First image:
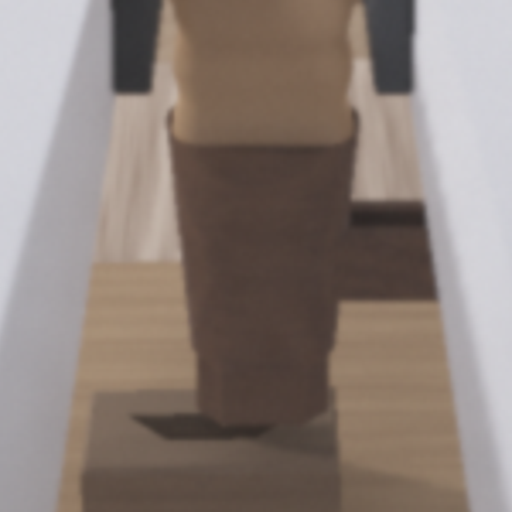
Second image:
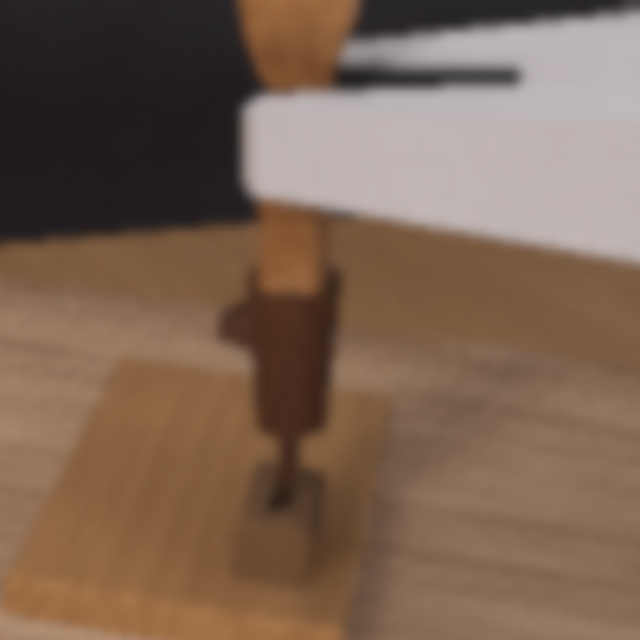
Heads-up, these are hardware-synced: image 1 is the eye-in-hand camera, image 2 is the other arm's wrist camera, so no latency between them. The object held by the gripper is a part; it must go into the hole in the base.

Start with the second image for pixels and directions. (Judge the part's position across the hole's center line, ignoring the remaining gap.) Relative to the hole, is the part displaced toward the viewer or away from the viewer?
Away from the viewer
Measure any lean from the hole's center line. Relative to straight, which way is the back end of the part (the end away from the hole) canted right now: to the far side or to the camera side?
Far side
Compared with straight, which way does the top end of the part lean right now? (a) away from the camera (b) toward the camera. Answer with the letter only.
a
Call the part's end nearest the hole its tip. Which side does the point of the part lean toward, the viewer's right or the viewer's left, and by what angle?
The viewer's right, 6.2°
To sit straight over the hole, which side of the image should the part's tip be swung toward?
Left
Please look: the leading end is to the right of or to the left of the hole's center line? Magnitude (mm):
Right, 0.5 mm
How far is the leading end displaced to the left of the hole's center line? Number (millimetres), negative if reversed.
-0.5
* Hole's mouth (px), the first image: [211, 426]
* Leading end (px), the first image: [263, 418]
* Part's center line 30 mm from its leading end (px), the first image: [263, 67]
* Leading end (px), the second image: [290, 475]
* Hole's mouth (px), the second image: [283, 494]
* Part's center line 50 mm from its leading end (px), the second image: [299, 76]
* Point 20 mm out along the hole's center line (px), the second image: [304, 342]
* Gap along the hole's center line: 0.9 mm
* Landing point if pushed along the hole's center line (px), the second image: [289, 482]
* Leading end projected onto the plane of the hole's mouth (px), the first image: [263, 427]
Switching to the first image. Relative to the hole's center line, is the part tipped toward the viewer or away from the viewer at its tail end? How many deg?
Away, 6.2°
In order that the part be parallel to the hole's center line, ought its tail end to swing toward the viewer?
Yes
